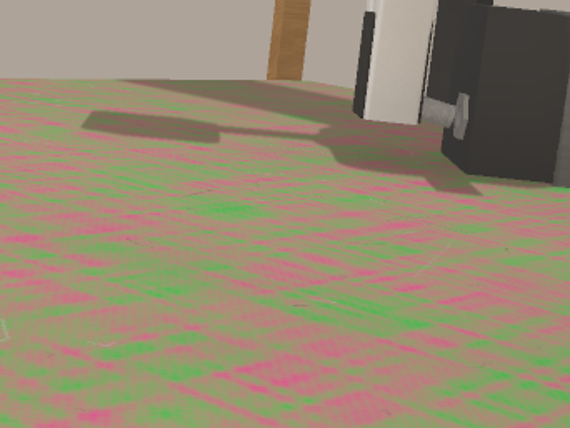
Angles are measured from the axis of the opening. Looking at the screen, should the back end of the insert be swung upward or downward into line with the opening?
downward
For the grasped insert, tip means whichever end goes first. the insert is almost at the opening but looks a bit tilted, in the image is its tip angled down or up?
its tip is angled down.
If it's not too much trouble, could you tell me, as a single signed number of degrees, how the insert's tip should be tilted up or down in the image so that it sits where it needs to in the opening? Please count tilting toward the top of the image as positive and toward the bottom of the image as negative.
+11°
